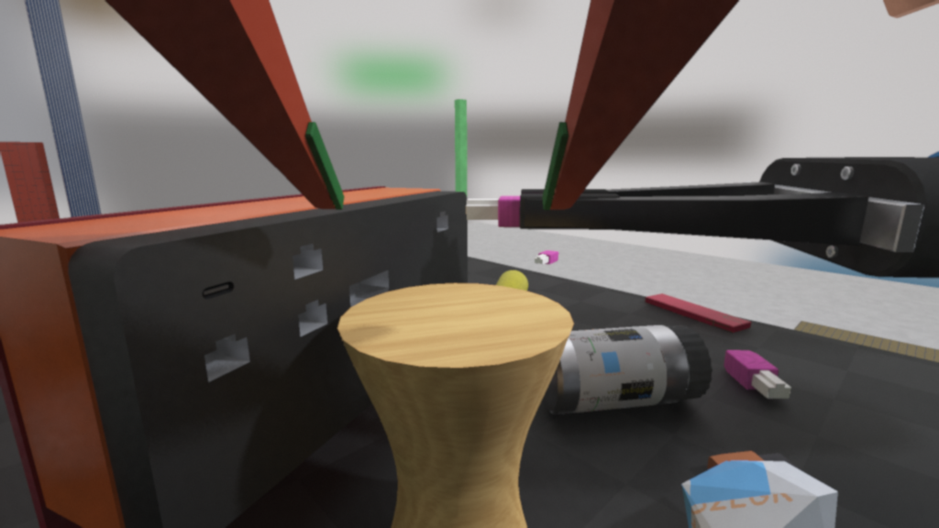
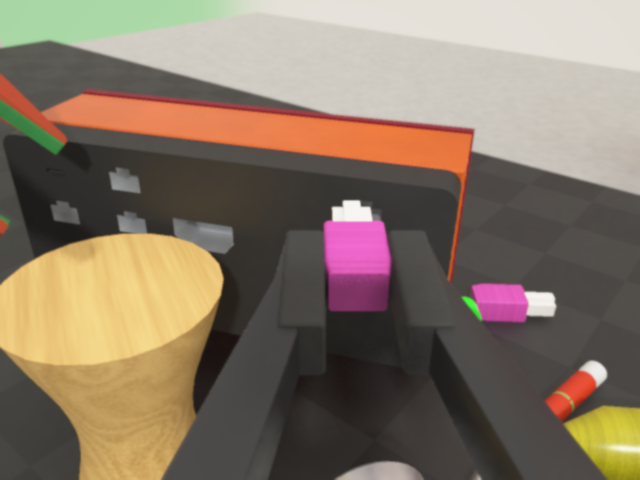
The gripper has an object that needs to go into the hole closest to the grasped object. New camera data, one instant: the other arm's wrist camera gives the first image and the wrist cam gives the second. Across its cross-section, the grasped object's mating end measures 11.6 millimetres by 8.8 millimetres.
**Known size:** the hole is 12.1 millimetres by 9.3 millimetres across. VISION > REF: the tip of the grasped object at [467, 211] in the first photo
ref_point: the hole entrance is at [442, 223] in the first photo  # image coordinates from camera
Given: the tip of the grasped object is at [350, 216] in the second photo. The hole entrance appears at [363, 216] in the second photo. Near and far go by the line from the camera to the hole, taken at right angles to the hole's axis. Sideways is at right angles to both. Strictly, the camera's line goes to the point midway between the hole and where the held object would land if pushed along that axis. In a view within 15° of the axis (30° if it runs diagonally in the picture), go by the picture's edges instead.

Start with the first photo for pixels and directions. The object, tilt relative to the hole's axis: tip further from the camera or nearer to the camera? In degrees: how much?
16° nearer

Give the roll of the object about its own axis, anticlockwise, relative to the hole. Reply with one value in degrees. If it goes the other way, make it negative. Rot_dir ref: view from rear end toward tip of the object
1

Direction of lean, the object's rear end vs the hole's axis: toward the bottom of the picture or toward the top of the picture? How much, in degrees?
3° up

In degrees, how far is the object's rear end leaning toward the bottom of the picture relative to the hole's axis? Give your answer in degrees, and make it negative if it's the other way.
-3

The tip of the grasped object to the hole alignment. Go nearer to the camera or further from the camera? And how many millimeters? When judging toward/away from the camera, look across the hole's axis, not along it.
2.3 mm further

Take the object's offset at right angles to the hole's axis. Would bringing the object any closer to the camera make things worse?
Yes
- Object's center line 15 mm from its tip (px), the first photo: [499, 211]
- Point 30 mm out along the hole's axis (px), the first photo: [499, 226]
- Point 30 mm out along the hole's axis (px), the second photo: [341, 261]
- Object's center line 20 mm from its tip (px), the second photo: [354, 248]
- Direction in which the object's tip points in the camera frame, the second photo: [0.00, -0.49, 0.87]
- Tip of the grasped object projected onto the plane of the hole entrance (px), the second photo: [360, 197]
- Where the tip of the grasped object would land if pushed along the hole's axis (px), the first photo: [441, 209]

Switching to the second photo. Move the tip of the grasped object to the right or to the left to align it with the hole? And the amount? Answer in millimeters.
3.6 mm right

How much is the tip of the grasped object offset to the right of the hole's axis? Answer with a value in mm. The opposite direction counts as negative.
-3.6
